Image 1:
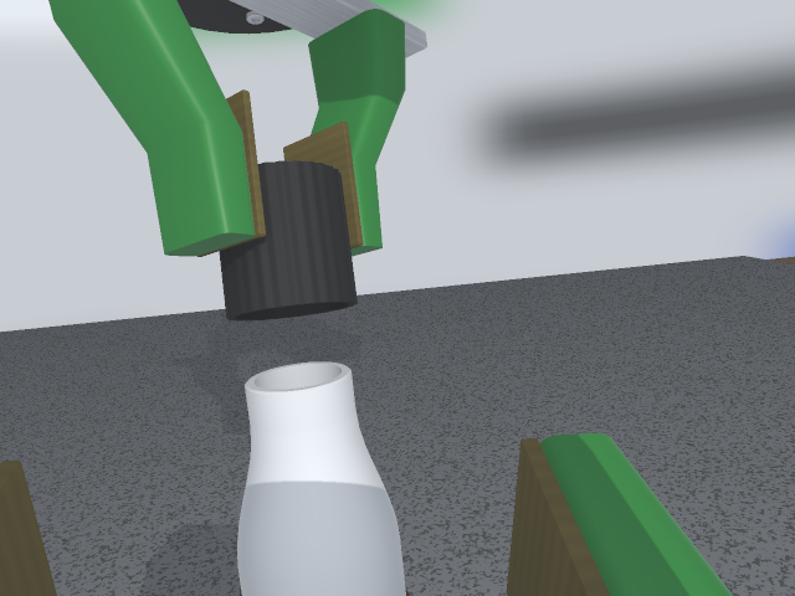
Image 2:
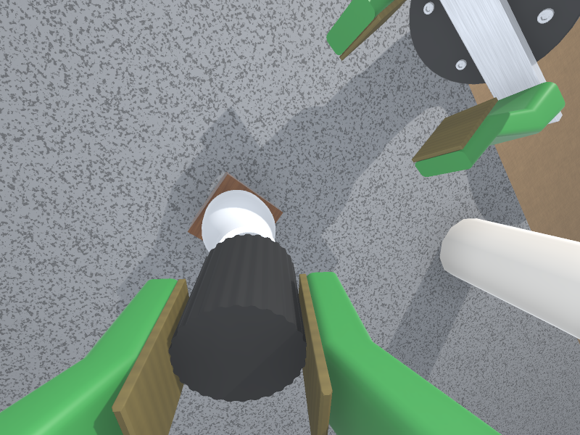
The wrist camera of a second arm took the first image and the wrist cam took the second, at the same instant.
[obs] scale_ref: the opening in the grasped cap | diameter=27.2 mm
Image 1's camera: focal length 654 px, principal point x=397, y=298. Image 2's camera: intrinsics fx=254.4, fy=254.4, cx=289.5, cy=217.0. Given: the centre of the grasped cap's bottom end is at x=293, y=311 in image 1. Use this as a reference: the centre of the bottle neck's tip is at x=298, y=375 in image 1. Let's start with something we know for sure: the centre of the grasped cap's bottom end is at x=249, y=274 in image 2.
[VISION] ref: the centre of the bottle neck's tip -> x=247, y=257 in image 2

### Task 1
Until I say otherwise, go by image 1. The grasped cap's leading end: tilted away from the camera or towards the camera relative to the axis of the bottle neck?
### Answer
Towards

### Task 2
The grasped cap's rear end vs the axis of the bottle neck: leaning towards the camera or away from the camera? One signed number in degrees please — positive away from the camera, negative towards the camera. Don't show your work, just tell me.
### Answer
14.9

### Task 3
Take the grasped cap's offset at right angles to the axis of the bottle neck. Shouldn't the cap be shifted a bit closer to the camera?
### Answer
Yes

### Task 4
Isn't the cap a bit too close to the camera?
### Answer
No

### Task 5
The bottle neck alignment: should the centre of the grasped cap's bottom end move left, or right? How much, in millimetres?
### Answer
0.7 mm left

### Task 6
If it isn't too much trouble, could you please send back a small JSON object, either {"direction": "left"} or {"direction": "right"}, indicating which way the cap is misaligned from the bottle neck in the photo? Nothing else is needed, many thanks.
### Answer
{"direction": "right"}

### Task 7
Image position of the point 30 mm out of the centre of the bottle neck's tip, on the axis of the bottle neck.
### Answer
x=282, y=251

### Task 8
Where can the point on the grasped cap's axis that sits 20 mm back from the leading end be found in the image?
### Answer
x=283, y=229

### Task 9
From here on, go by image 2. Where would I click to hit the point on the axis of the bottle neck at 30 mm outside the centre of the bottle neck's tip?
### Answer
x=258, y=294

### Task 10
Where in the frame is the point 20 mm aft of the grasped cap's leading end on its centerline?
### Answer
x=244, y=318

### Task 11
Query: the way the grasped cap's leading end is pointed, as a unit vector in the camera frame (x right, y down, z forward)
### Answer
[-0.08, -0.39, 0.92]

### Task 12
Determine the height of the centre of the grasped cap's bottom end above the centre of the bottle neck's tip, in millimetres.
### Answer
15.5

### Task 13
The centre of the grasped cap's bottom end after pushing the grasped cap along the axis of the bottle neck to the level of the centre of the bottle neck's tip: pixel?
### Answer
x=245, y=257

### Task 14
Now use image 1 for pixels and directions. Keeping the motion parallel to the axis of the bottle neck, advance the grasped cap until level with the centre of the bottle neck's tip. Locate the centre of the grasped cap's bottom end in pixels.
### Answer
x=301, y=374
